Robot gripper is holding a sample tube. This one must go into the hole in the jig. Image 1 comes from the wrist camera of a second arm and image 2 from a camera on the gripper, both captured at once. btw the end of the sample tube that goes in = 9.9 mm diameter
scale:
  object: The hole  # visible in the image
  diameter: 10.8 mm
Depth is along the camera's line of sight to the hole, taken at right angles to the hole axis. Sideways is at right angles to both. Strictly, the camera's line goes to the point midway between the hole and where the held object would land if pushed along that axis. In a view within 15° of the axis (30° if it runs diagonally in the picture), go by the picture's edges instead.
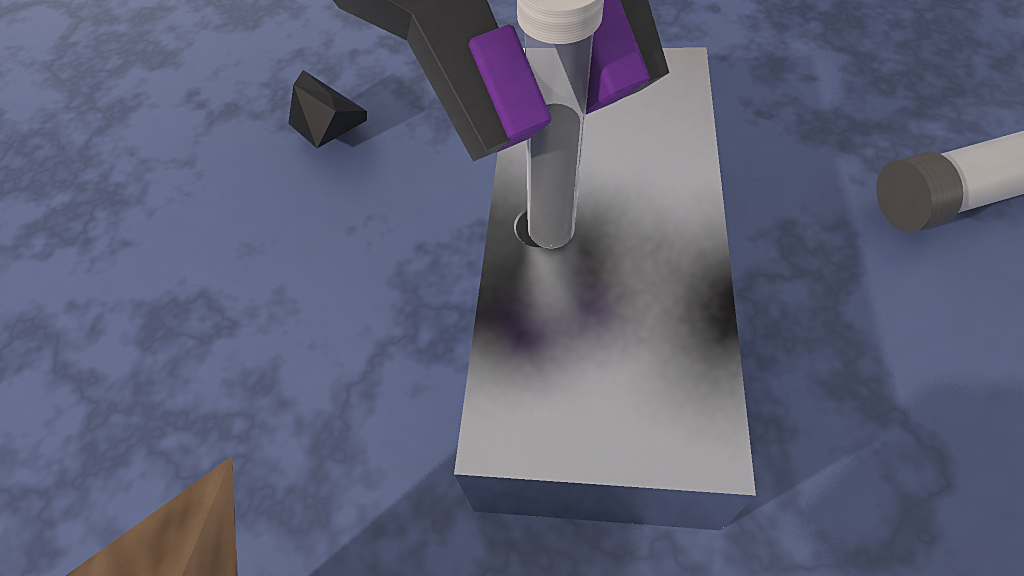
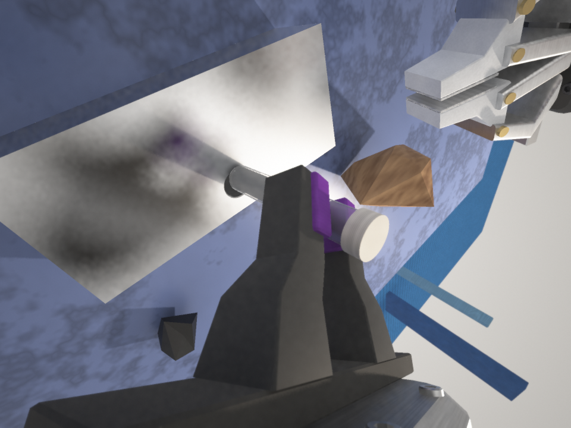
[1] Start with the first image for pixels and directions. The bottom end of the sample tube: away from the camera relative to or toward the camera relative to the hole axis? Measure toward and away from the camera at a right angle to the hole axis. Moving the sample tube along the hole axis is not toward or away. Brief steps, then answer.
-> The first image: tip at (551, 230), hole at (540, 225)
The second image: tip at (239, 177), hole at (237, 184)
Let g be the gap along the axis, d the offset away from the first image's camera, and s the offset to the right in the first image
s ≈ 2.2 mm
In the first image it looks -1.2 mm out along the axis: 0.61 g + 0.79 d - 0.01 s = -1.2
In the second image it looks -0.7 mm out along the axis: 0.59 g - 0.33 d - 0.73 s = -0.7
Solving: g = 0.5 mm, d = -1.9 mm
Answer: Toward

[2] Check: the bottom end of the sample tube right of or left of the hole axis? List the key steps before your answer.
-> Tip at (551, 230), hole at (540, 225)
Gap along the axis ≈ 0.4 mm
Pushed straight in, it lands at (551, 232)
Its miss has a component of 10.1 px right
Scale that way ≈ 4.66 px/mm
Offset = 10.1 / 4.66 = 2.2 mm
Answer: Right

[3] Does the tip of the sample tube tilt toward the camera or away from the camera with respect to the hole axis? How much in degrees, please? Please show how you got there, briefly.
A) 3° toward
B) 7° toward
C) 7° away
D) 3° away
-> Tip at (551, 230)
50 mm back along its center line: (558, 35)
If it were straight, that would be at (544, 25)
The difference has a component of 10.9 px toward the camera
At about 4.34 px/mm, that's 10.9 / 4.34 = 2.5 mm
Its rear end leans asin(2.5 / 50) = 3° that way, so its tip points away from the camera
Answer: D

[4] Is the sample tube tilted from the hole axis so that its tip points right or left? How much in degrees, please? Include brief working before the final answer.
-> Tip at (551, 230)
50 mm back along its center line: (558, 35)
If it were straight, that would be at (544, 25)
The difference has a component of 13.6 px right
At about 6.87 px/mm, that's 13.6 / 6.87 = 2.0 mm
Its rear end leans asin(2.0 / 50) = 2° that way, so its tip points left
Answer: Left, 2°
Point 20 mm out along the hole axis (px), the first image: (537, 161)
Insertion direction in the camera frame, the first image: [0.07, 0.53, 0.85]
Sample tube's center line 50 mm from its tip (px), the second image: (344, 225)
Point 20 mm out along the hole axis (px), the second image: (267, 203)
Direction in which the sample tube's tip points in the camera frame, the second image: [-0.65, -0.34, 0.68]
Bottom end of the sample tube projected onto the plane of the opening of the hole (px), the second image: (238, 177)

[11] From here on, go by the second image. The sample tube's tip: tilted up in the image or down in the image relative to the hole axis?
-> Down

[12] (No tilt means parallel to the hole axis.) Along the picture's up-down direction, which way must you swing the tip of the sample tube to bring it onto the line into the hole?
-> Upward
